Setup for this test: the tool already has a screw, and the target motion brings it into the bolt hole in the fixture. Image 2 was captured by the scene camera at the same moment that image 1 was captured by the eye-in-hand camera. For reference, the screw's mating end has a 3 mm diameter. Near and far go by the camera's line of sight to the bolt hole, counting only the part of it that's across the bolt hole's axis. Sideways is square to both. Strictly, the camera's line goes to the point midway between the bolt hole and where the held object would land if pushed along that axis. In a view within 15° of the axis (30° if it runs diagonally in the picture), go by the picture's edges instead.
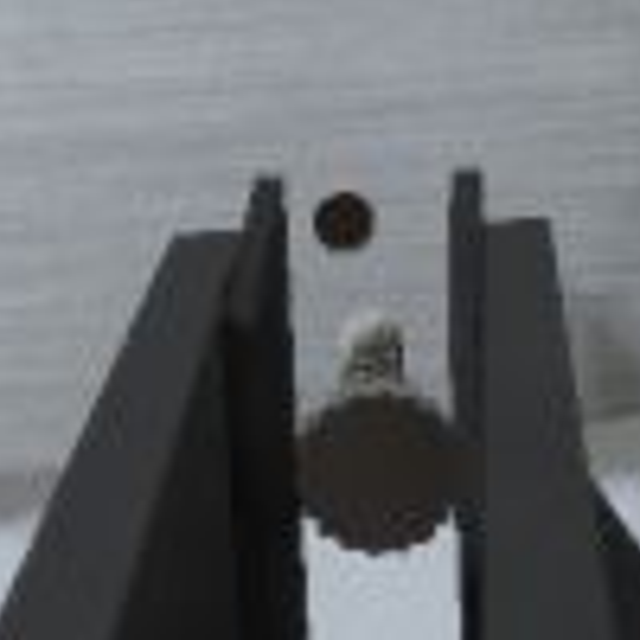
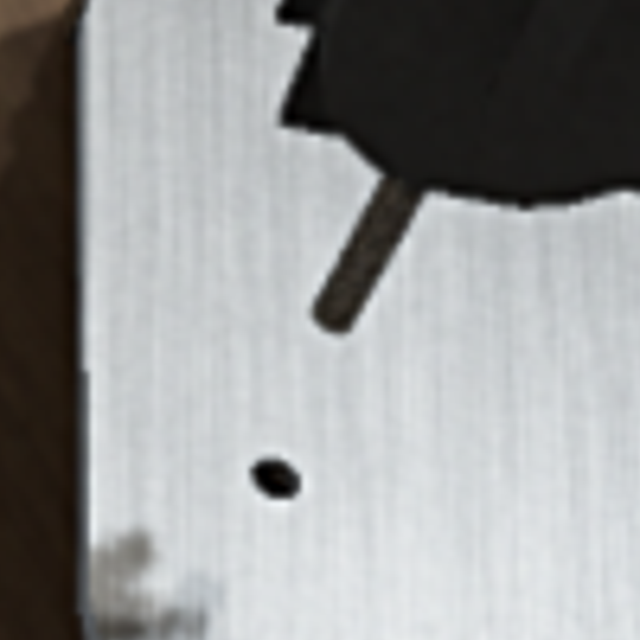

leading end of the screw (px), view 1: [370, 337]
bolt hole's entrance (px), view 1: [344, 223]
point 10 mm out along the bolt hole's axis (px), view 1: [346, 262]
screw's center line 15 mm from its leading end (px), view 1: [375, 412]
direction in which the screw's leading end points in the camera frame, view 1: [0.01, -0.25, 0.97]
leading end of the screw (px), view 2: [332, 317]
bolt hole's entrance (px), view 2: [276, 478]
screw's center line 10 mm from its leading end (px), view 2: [385, 220]
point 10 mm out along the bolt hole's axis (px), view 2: [326, 385]
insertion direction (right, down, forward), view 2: [-0.19, 0.65, 0.73]
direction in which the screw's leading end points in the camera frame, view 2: [-0.19, 0.65, 0.73]
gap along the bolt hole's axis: 0.0177 m
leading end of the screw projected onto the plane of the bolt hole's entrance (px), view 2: [242, 484]
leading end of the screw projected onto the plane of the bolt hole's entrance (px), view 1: [365, 262]
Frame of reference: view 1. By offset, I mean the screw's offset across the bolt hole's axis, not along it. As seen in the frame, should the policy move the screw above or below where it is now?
Above
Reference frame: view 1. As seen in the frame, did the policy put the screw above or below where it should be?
Below
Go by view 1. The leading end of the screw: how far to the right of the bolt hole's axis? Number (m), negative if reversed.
0.0011
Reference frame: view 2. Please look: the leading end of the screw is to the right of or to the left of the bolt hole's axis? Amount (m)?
0.0016 m left
